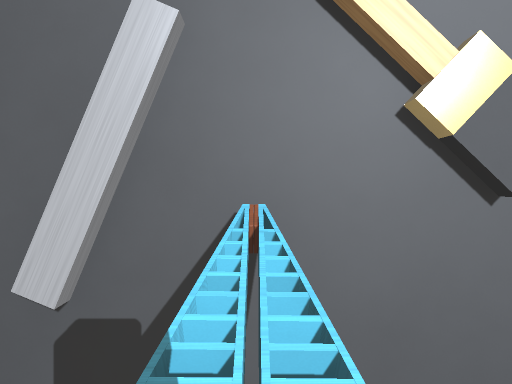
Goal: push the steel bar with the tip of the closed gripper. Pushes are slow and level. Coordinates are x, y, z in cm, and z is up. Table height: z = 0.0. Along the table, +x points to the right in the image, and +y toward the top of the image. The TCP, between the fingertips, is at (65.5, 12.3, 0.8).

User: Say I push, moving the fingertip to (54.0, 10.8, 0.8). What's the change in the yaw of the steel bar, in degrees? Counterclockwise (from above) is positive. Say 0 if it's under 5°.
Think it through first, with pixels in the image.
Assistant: The push goes from (253, 217) to (26, 248).
In the image, it goes mostly left.
The center of mass is at (101, 152).
The push's line passes below the center of mass.
Pushing left, below the center of mass, turns it clockwise.
Answer: -20

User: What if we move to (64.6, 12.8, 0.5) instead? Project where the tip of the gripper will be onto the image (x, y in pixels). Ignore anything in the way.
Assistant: (237, 209)

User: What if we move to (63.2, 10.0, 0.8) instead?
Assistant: (209, 263)
